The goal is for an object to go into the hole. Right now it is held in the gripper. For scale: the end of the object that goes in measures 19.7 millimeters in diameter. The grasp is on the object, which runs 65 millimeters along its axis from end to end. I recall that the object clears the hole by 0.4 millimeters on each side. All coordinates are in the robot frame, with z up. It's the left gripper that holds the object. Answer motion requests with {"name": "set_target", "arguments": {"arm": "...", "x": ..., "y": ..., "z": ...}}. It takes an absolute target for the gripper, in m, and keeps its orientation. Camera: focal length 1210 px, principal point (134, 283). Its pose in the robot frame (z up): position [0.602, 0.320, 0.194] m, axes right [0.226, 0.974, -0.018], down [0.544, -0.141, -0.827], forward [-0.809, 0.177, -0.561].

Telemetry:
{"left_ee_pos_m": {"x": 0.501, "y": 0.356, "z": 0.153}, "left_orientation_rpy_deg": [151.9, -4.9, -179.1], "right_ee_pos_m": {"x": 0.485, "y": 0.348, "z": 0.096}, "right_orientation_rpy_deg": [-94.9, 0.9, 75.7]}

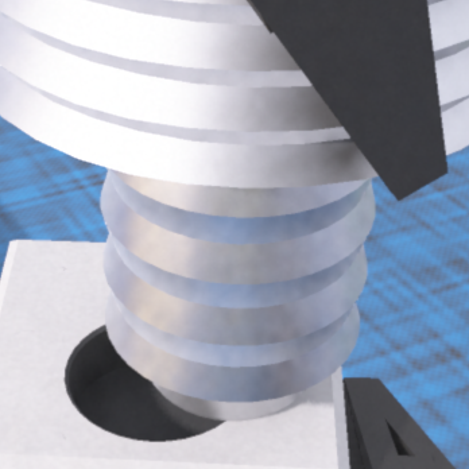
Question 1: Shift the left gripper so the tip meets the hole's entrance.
{"name": "set_target", "arguments": {"arm": "left", "x": 0.501, "y": 0.348, "z": 0.153}}
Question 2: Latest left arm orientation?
[151.9, -4.9, -179.1]
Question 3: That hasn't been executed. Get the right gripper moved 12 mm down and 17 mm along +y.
{"name": "set_target", "arguments": {"arm": "right", "x": 0.485, "y": 0.365, "z": 0.084}}
